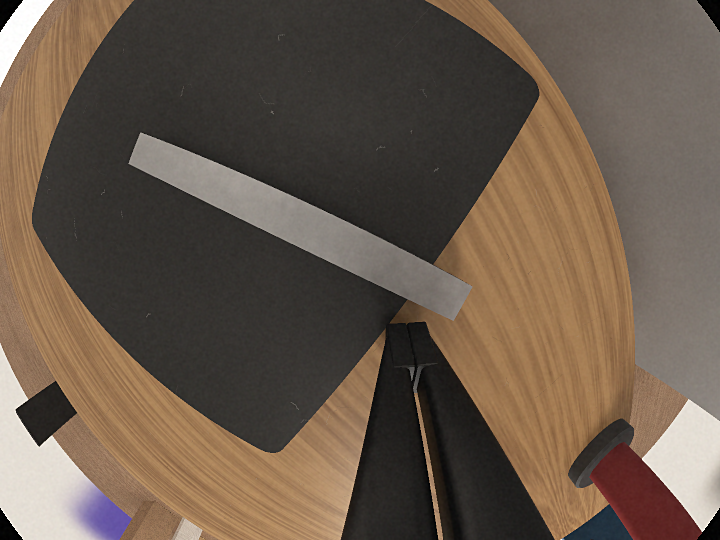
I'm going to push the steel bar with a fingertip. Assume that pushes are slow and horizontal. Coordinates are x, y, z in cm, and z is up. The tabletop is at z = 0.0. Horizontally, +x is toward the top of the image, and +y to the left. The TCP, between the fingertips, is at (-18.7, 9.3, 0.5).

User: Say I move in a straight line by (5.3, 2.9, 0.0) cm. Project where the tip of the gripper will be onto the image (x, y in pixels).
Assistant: (341, 223)

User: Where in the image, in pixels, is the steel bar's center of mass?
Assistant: (277, 210)

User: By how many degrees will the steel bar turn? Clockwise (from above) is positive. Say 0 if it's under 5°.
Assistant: -18

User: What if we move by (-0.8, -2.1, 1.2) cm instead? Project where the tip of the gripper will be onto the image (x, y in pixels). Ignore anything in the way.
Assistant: (452, 363)

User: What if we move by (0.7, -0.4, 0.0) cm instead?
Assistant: (413, 323)
